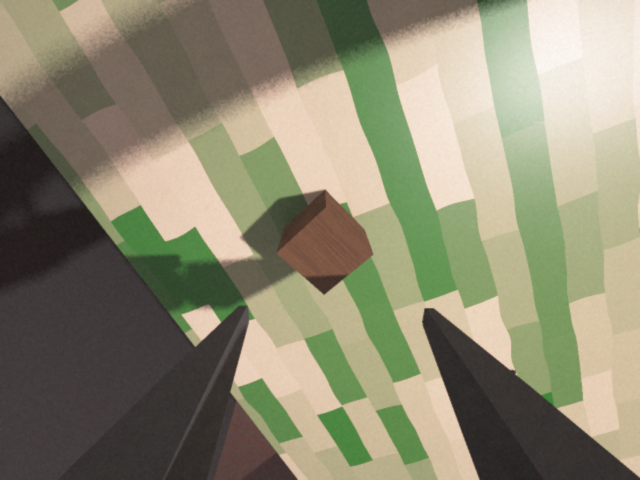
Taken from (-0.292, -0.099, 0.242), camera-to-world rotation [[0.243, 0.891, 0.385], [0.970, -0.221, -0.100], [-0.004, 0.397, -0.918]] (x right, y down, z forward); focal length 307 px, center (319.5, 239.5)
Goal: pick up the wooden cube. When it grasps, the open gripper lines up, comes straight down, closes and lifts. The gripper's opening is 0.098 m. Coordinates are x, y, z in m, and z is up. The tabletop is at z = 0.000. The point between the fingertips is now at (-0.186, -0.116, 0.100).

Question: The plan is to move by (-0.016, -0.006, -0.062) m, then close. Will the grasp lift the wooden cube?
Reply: Yes.
